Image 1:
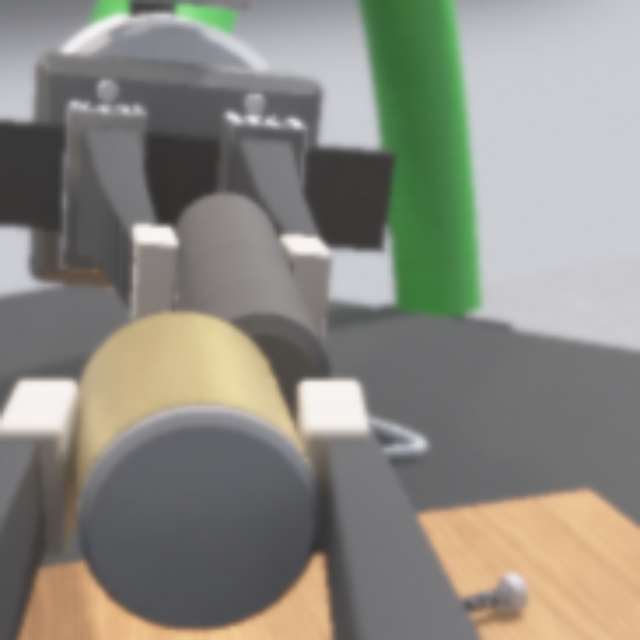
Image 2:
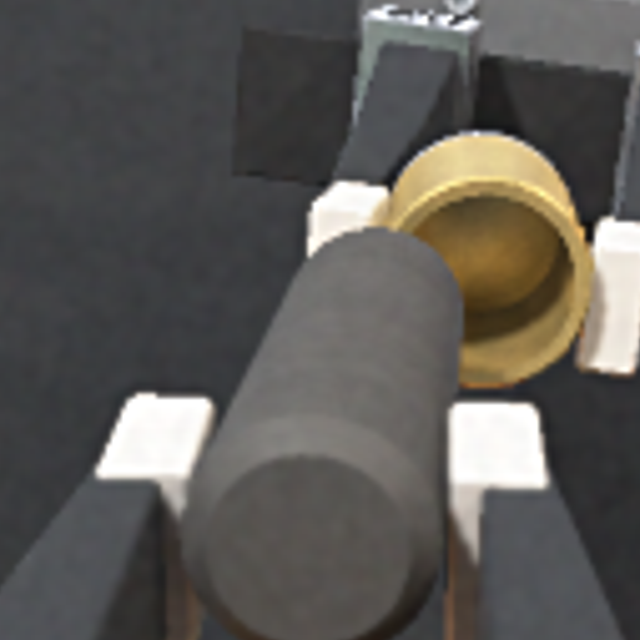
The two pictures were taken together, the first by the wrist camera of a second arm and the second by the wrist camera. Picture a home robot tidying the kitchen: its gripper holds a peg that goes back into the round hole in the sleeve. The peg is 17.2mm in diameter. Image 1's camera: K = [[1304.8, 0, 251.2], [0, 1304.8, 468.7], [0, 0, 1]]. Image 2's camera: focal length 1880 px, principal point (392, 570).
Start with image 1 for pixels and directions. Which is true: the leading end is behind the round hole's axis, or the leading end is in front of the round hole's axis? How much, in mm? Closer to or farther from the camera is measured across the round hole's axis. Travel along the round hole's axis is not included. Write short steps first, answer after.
Image 1: leading end at (262, 387), round hole at (177, 407)
Image 2: leading end at (377, 310), round hole at (485, 285)
Let g be the gap along the axis, d the offset away from image 1's camera, and s the offset to the right in image 1
s ≈ 10.0 mm
In image 1 it looks 0.4 mm out along the axis: 0.36 g - 0.93 d + 0.09 s = 0.4
In image 2 it looks 1.2 mm out along the axis: 0.22 g + 0.86 d - 0.47 s = 1.2
Solving: g = 9.8 mm, d = 4.3 mm
Answer: behind, 4.3 mm
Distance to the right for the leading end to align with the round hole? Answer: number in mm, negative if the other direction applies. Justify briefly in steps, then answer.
Leading end at (262, 387), round hole at (177, 407)
Gap along the axis ≈ 9.7 mm
Pushed straight in, it lands at (273, 416)
Its miss has a component of 89.5 px to the right
Scale that way ≈ 8.96 px/mm
Offset = 89.5 / 8.96 = 10.0 mm
Answer: -10.0
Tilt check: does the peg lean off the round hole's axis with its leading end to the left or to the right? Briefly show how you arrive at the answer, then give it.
Leading end at (262, 387)
50 mm back along its center line: (231, 273)
If it were straight, that would be at (219, 276)
The difference has a component of 12.4 px to the right
At about 6.49 px/mm, that's 12.4 / 6.49 = 1.9 mm
Its rear end leans asin(1.9 / 50) = 2° that way, so its leading end points to the left
Answer: left
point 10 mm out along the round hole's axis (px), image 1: (171, 377)
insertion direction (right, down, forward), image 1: [0.12, 0.40, -0.91]
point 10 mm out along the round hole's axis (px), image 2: (487, 308)
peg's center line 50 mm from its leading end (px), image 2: (333, 464)
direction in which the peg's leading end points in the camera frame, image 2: [0.06, -0.35, 0.93]
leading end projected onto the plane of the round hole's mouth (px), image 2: (379, 287)
